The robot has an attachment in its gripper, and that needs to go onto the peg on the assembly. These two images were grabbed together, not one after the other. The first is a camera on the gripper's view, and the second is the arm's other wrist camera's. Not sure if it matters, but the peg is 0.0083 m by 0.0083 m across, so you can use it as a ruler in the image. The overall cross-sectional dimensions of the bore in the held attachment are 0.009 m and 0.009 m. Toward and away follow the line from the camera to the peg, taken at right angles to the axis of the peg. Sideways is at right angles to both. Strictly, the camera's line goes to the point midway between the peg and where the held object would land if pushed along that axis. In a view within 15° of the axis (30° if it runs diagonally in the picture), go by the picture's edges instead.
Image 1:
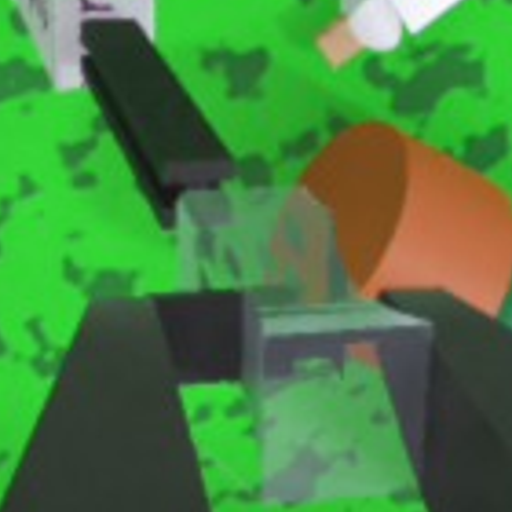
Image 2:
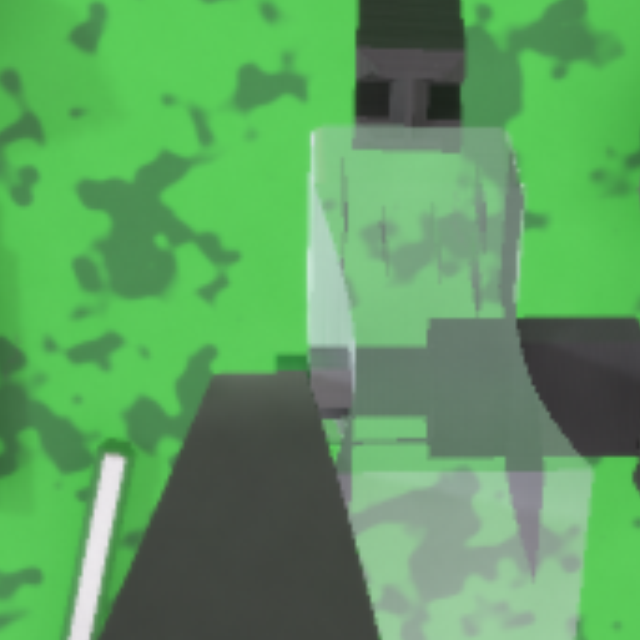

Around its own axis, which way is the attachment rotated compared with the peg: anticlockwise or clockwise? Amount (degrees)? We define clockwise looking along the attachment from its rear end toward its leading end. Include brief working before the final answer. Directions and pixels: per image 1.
Across its leading end, its midline runs from [177, 252] to [304, 245]
Matched to the peg, that would run from [177, 252] to [304, 245]
So it's rolled about 0°
So: 0°
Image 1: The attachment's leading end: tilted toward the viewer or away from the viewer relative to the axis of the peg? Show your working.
If it were straight, the attachment would be seen about 31° from end-on
It's seen about 24° from end-on
Its rear end leans 31 - 24 = 7° toward the viewer, so its leading end points away from the viewer
So: away
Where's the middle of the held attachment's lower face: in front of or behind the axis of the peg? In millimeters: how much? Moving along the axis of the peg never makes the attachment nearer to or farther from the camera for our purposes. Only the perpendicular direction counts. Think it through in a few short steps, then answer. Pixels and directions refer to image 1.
Image 1: leading end at [241, 248], peg at [202, 200]
Image 2: leading end at [406, 210], peg at [409, 109]
Let g be the gap along the axis, d the offset away from image 1's camera, and s the offset to the right in image 1
s ≈ 0.9 mm
In image 1 it looks 6.4 mm out along the axis: 0.48 g + 0.88 d - 0.01 s = 6.4
In image 2 it looks 6.9 mm out along the axis: 0.37 g - 0.83 d + 0.42 s = 6.9
Solving: g = 15.3 mm, d = -1.0 mm
So: 1.0 mm in front
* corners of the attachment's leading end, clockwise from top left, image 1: [177, 190], [306, 183], [302, 304], [177, 313]
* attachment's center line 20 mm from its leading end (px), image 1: [289, 324]
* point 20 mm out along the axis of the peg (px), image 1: [251, 281]
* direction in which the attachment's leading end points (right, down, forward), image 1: [-0.22, -0.27, 0.94]
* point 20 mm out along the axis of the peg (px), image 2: [411, 220]
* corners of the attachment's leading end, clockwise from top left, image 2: [310, 123], [511, 124], [498, 292], [306, 293]
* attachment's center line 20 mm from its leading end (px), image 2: [429, 381]
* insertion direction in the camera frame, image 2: [-0.03, -0.39, 0.92]
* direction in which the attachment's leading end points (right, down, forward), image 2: [-0.08, -0.49, 0.87]
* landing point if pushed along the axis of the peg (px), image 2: [405, 126]
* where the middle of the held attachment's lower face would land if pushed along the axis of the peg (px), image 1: [204, 189]
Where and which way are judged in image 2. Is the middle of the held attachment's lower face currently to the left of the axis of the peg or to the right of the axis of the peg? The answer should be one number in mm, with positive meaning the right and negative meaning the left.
-0.3
